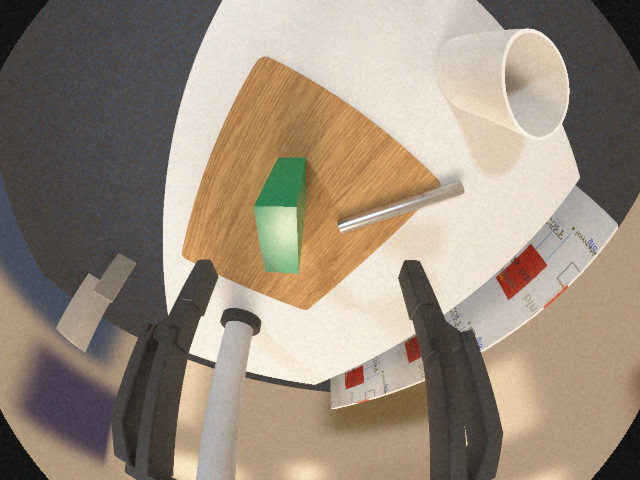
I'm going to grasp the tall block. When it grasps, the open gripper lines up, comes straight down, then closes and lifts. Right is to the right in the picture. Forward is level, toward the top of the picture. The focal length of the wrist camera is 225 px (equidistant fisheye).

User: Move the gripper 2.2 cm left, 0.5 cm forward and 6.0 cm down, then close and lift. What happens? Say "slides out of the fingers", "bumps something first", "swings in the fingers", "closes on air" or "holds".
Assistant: holds

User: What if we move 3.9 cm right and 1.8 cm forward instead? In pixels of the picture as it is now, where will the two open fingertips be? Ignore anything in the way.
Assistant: (272, 247) and (466, 245)

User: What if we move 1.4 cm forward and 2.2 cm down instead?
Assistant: (220, 227) and (396, 227)
